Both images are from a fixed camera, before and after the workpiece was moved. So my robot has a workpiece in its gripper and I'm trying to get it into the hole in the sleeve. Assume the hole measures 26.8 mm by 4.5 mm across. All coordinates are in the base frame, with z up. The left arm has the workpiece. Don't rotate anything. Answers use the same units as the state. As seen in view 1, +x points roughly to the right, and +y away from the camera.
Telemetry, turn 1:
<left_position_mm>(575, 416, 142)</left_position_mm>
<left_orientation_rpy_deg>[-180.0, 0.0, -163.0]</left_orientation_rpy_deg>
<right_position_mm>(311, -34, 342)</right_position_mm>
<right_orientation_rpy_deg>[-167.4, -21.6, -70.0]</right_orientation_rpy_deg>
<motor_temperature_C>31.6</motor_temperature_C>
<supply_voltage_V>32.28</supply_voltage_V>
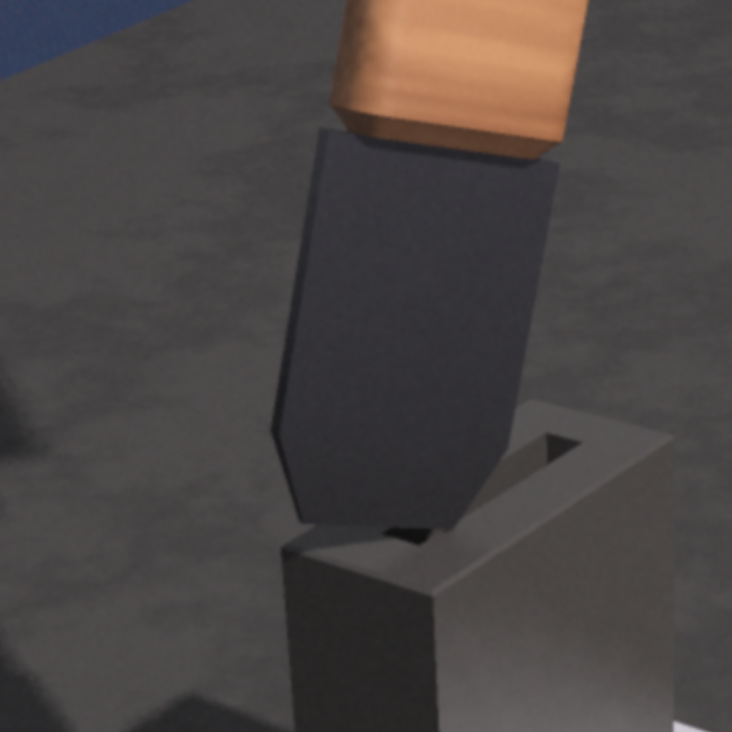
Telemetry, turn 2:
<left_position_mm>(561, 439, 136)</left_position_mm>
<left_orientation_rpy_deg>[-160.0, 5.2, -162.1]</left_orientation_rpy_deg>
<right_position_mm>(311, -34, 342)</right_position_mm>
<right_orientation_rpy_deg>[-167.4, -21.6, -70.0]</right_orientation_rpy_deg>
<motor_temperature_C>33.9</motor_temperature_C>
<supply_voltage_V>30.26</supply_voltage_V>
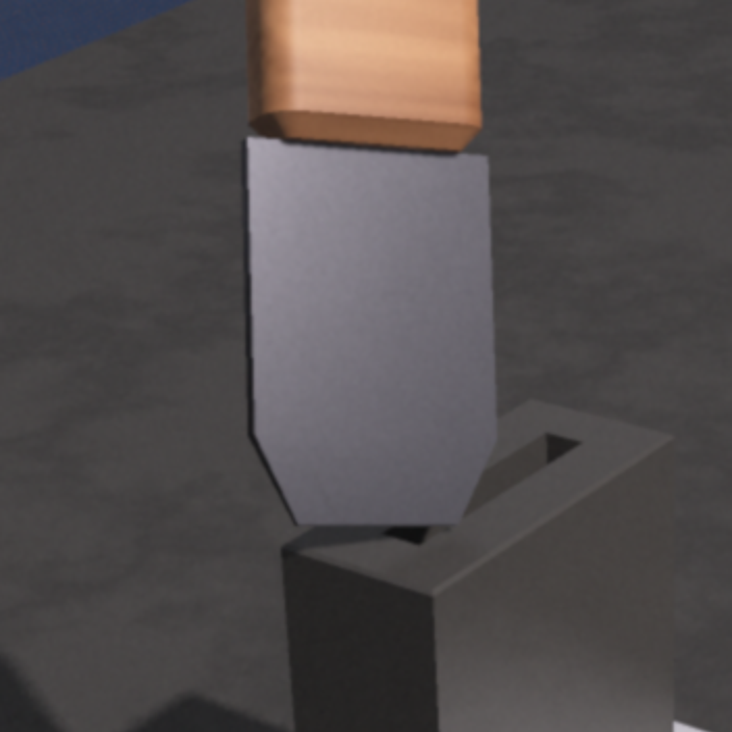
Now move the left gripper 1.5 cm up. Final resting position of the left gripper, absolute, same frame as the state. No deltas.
(561, 439, 151)
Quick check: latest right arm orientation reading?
[-167.4, -21.6, -70.0]
